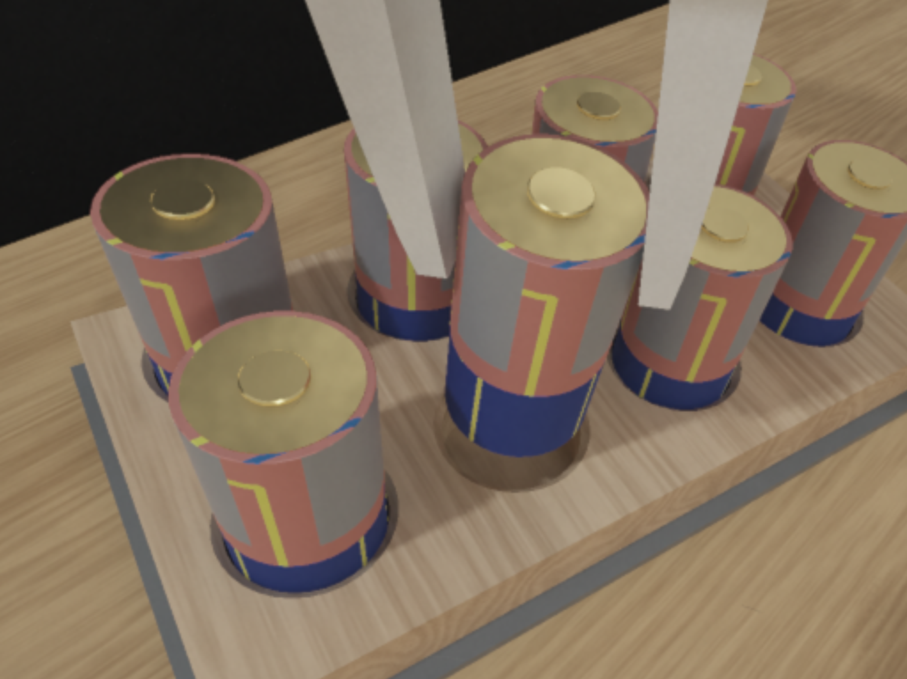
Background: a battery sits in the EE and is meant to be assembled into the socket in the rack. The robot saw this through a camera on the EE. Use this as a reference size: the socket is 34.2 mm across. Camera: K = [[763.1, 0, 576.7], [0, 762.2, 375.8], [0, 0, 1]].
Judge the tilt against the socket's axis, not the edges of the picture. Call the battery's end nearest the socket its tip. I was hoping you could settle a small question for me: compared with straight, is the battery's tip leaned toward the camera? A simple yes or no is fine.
No
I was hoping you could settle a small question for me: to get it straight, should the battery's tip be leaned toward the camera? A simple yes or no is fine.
Yes
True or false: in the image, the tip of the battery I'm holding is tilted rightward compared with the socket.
False
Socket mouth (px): (513, 424)
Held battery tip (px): (516, 395)
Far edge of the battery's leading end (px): (525, 340)
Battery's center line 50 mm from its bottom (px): (550, 242)
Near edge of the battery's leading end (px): (507, 456)
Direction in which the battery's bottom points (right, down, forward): [-0.19, 0.57, 0.80]
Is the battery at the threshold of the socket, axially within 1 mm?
No
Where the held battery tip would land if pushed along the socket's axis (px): (512, 424)
